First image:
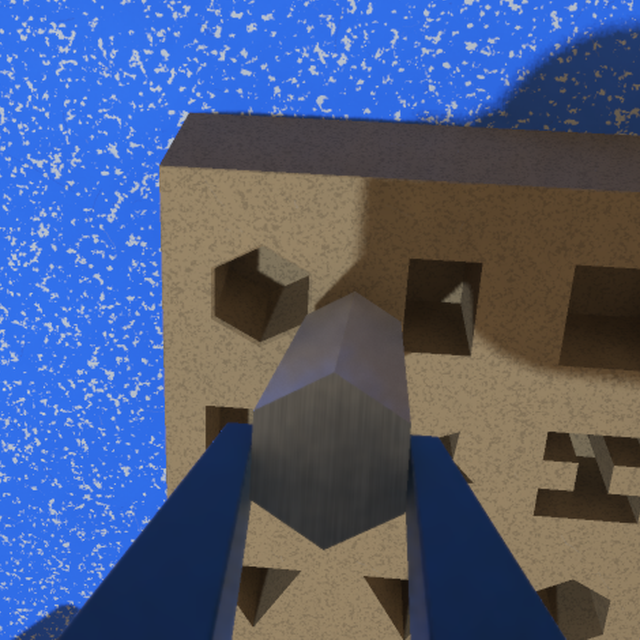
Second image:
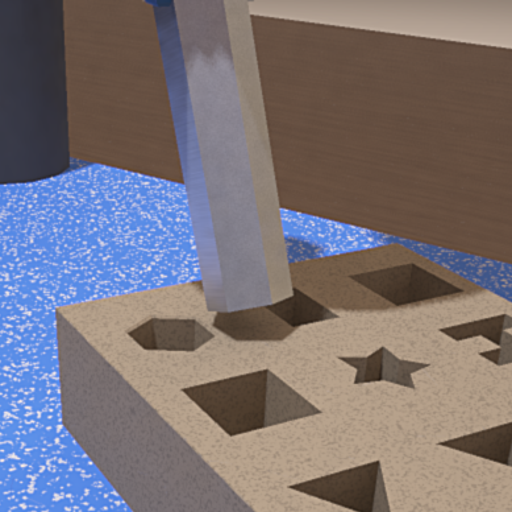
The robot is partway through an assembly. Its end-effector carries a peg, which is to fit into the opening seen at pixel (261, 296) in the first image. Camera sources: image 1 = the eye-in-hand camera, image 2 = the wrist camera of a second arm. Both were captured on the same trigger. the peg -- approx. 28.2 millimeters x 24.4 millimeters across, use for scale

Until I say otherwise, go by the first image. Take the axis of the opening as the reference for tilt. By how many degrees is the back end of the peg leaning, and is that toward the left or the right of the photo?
4°, toward the left.
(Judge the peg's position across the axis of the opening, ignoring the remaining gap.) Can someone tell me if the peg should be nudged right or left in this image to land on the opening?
It should be nudged left.
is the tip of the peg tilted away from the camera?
yes
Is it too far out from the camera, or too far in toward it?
Too far out from the camera, 6.4 mm.
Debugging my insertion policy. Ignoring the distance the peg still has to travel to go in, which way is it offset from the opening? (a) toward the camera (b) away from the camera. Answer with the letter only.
b
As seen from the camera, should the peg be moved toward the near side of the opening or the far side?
near
